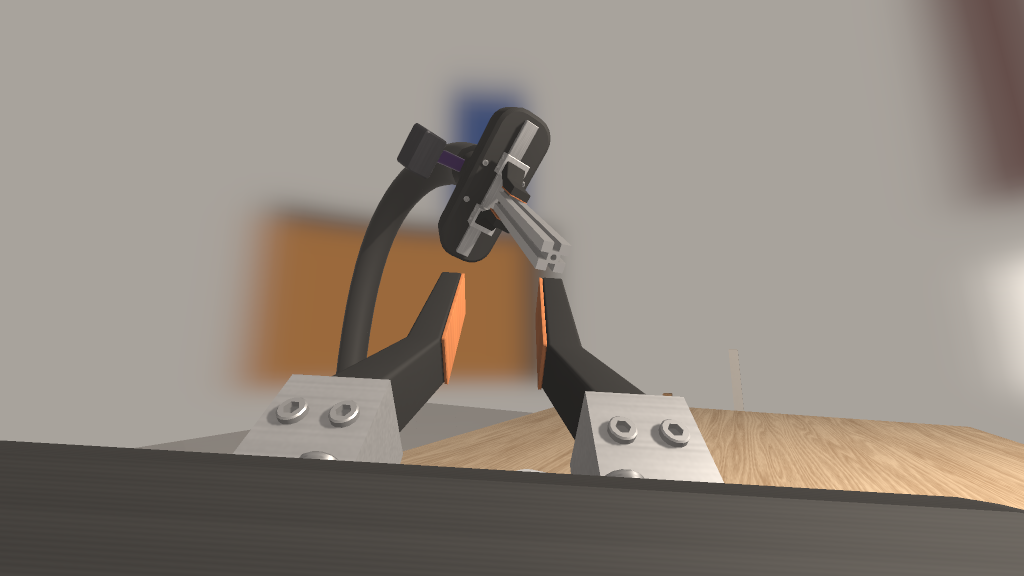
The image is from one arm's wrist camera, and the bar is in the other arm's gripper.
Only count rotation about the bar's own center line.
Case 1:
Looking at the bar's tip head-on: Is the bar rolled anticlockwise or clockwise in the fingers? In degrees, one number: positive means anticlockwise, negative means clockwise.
15.3
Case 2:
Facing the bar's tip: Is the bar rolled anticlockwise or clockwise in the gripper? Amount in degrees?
15.3 degrees anticlockwise
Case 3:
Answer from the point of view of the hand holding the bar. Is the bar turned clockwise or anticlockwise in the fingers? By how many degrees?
15.3 degrees clockwise
